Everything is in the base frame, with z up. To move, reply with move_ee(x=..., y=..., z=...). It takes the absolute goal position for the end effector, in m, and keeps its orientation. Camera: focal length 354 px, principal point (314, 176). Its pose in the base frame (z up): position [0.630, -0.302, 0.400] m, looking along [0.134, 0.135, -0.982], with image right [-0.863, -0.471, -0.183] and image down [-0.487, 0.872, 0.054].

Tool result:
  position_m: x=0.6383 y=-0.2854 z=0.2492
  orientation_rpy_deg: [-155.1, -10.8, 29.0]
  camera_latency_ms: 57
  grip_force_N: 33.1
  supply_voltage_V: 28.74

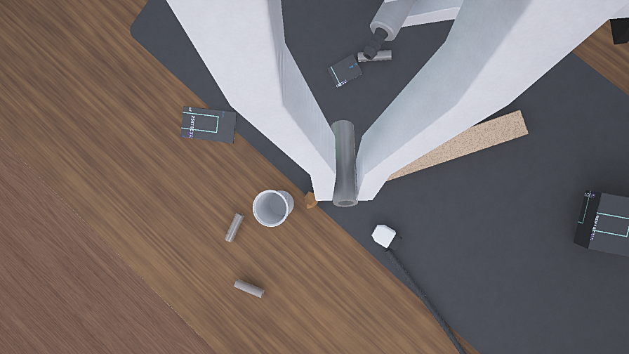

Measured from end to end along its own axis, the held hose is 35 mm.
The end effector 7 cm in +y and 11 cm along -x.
move_ee(x=0.5283, y=-0.2154, z=0.2492)
